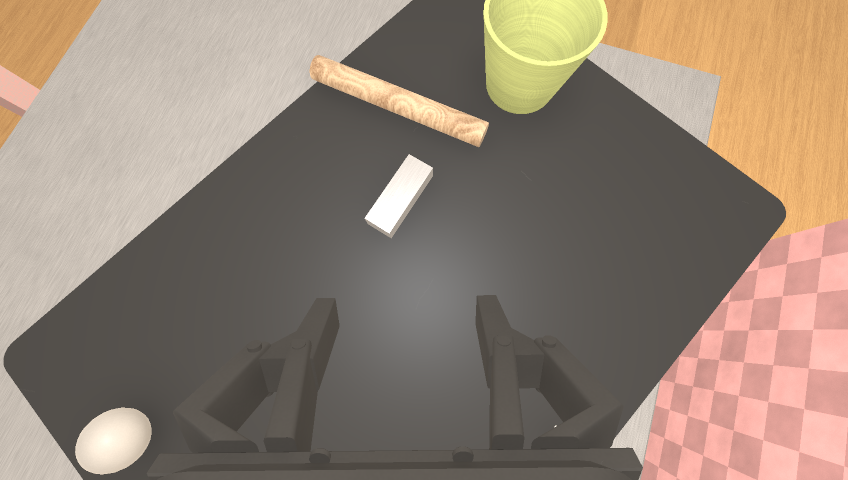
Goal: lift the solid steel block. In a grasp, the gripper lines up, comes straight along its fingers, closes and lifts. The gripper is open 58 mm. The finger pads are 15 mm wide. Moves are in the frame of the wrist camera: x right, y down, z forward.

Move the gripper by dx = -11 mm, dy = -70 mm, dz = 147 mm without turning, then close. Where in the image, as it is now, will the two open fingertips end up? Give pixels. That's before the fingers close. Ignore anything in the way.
(366, 191) and (437, 190)

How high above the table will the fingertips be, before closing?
11 mm

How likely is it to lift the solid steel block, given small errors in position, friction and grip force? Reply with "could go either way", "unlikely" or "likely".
likely

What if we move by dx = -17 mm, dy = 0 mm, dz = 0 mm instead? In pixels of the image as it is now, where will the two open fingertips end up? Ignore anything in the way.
(296, 312) and (434, 310)

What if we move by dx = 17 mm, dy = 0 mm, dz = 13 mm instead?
(381, 307) and (509, 305)

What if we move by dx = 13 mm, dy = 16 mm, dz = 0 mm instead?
(367, 351) and (506, 349)

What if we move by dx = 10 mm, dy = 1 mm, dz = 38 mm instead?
(373, 299) and (484, 297)
